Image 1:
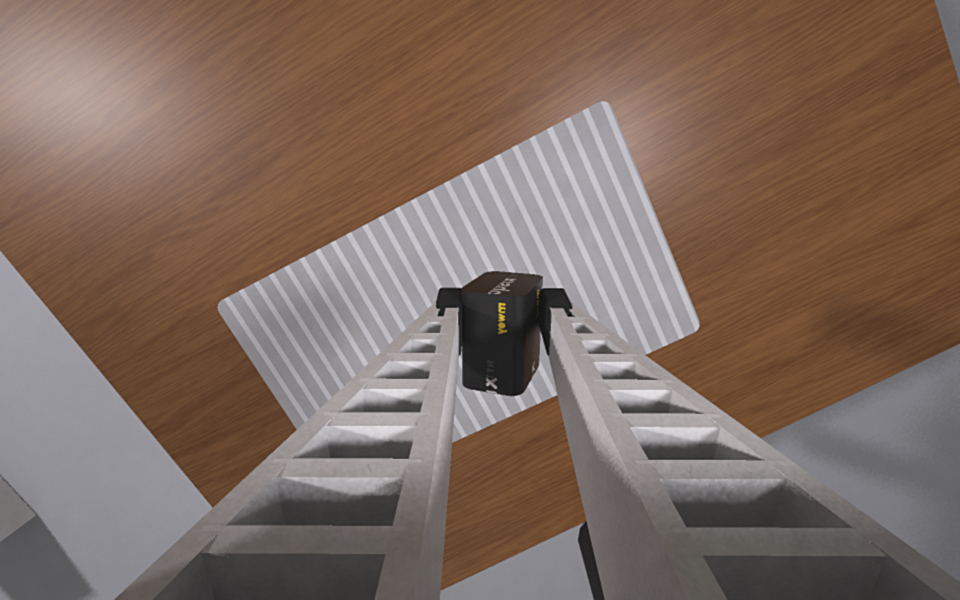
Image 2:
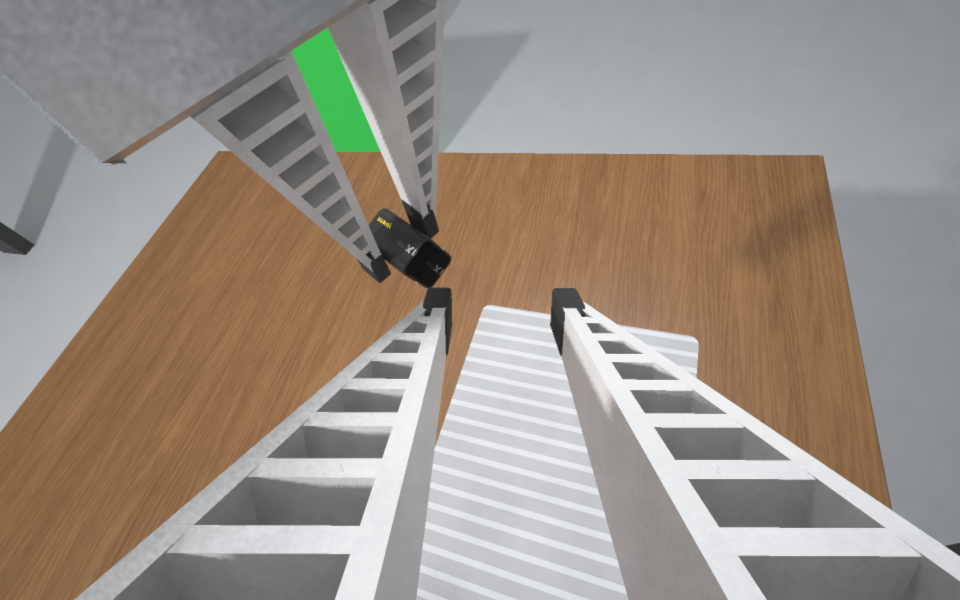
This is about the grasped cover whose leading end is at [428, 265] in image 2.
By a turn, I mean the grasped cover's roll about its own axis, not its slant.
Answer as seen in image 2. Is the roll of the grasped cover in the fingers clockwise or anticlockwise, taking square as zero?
Anticlockwise
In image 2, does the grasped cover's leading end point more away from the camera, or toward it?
Toward
